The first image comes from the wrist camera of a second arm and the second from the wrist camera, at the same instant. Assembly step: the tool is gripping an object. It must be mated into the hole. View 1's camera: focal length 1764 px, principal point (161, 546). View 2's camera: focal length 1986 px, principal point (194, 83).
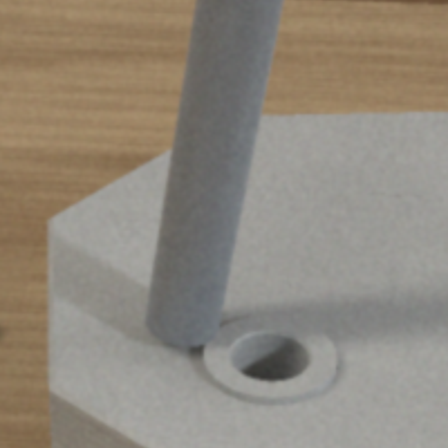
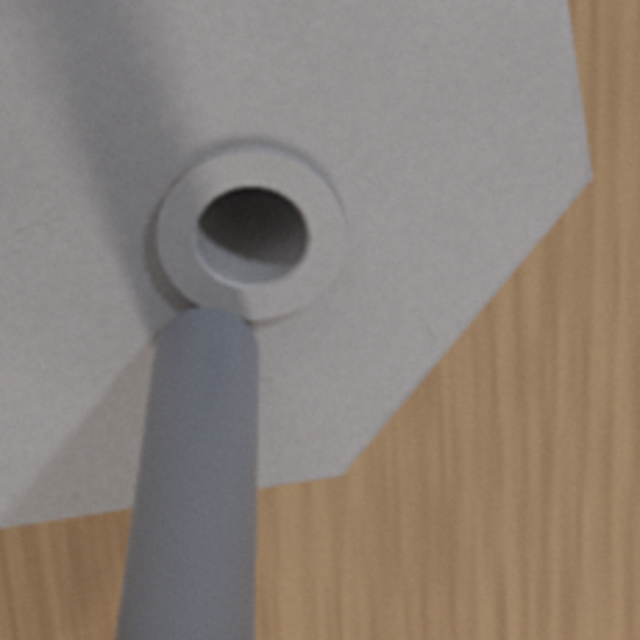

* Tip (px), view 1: (181, 323)
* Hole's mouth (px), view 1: (270, 355)
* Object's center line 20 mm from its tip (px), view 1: (206, 186)
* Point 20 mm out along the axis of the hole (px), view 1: (278, 216)
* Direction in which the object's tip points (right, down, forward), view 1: [-0.14, 0.71, 0.69]
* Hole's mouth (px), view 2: (251, 237)
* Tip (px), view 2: (206, 356)
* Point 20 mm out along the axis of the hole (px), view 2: (250, 363)
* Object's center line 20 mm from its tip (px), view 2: (198, 463)
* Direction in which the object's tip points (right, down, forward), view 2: [0.04, -0.29, 0.96]
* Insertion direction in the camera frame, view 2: [0.03, -0.41, 0.91]
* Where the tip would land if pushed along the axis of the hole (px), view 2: (207, 351)
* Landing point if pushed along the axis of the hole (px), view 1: (181, 328)

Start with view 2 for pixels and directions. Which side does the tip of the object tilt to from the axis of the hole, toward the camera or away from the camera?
Away

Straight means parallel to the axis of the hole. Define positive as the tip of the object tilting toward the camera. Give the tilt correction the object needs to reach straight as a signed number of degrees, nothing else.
7

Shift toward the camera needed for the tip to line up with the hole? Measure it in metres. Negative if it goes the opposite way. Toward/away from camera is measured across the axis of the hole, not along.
0.0116

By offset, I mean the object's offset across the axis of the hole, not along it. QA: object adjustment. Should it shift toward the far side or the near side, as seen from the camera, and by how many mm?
Near side, 11.6 mm

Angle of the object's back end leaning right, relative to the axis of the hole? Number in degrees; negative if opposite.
-1

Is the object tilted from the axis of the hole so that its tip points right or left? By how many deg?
1 degree right

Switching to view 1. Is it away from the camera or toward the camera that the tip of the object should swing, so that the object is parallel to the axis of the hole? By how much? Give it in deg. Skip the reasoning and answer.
0 degrees
